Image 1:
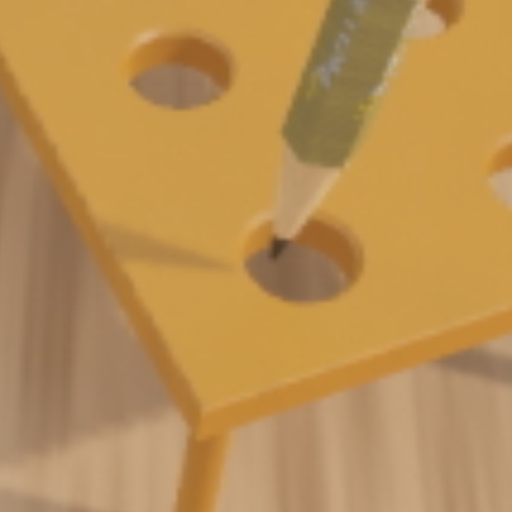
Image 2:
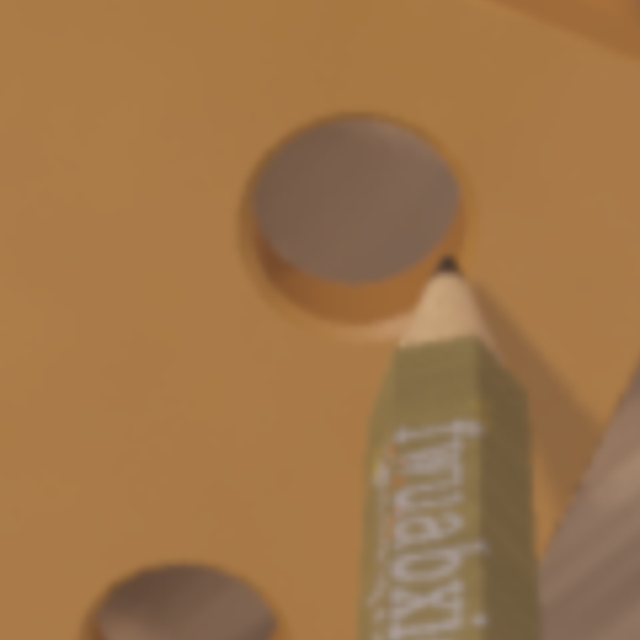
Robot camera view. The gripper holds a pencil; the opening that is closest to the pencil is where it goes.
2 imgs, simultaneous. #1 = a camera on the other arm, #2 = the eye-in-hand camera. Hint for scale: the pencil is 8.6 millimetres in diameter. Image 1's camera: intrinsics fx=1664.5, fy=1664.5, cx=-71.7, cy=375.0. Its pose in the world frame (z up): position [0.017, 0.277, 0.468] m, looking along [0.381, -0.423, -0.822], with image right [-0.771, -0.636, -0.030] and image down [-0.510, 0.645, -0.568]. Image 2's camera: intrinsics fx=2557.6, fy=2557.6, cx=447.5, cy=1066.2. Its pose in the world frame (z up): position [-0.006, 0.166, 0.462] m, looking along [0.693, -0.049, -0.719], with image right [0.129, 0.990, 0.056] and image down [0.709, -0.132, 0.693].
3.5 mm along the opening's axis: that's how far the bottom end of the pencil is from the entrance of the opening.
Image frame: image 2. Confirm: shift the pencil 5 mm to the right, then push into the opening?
No. That move goes the wrong way. Tilt the pencil's tail end 3° to the right and 6° further from the camera, pivoting on its leading end. Move the pencil 5 mm to the left. Then slide it straight in.
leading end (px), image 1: [272, 258]
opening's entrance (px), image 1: [300, 254]
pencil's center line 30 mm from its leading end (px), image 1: [348, 72]
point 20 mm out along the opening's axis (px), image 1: [329, 134]
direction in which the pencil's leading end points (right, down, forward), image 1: [-0.07, 0.54, 0.84]
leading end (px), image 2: [447, 261]
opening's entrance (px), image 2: [358, 231]
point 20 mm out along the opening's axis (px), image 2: [370, 399]
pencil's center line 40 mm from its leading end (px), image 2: [447, 584]
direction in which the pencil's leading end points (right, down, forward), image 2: [0.00, -0.62, 0.78]
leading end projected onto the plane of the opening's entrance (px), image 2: [444, 234]
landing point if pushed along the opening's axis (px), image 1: [268, 277]
